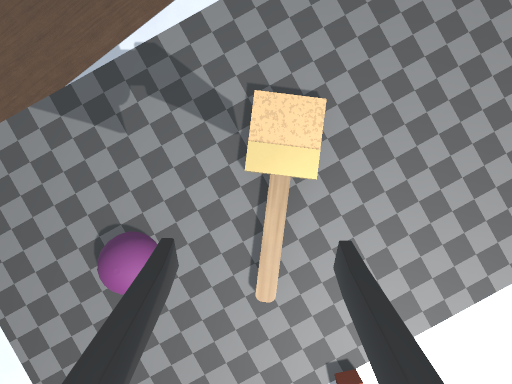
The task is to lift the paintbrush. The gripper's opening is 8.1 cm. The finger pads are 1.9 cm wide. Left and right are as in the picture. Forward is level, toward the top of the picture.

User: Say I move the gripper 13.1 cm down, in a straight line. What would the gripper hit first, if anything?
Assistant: The table
